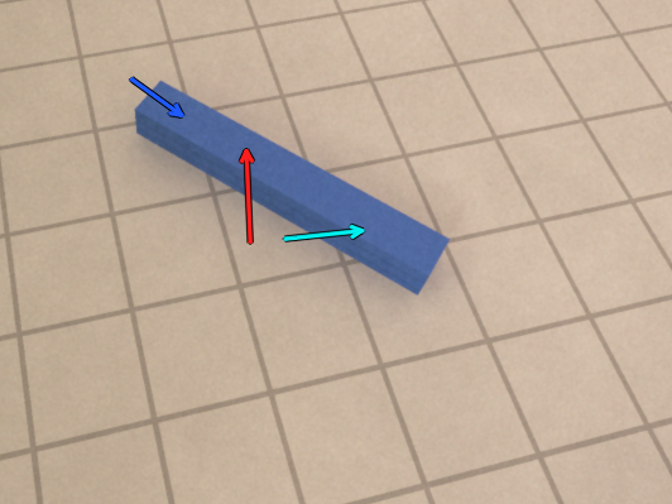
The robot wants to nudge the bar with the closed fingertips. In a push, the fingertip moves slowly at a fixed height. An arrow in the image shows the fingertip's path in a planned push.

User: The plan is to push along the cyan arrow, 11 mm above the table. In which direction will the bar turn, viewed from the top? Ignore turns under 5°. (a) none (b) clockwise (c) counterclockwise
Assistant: c
